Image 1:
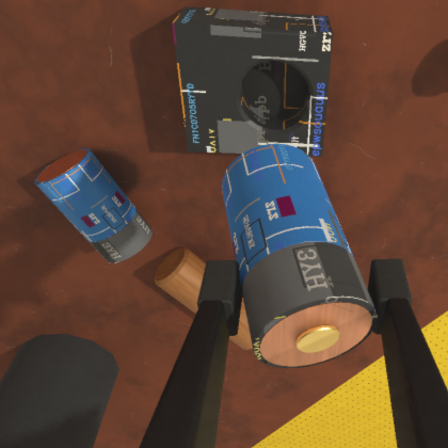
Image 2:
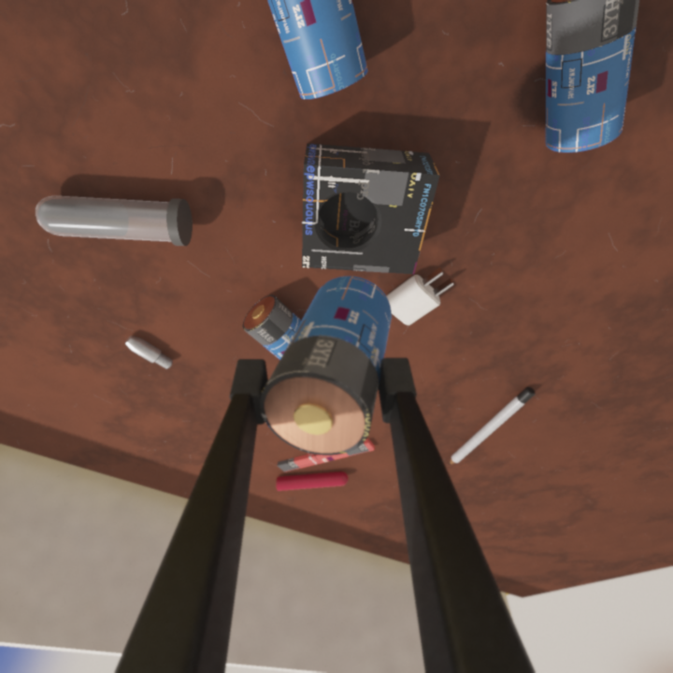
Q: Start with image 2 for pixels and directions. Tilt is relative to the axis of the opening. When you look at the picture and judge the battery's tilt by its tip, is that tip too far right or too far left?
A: The tip is too far right.

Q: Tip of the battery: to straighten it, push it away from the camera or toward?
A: Toward

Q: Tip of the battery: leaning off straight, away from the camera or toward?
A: Away

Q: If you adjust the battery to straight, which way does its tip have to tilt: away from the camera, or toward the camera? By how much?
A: Toward the camera, 11 degrees
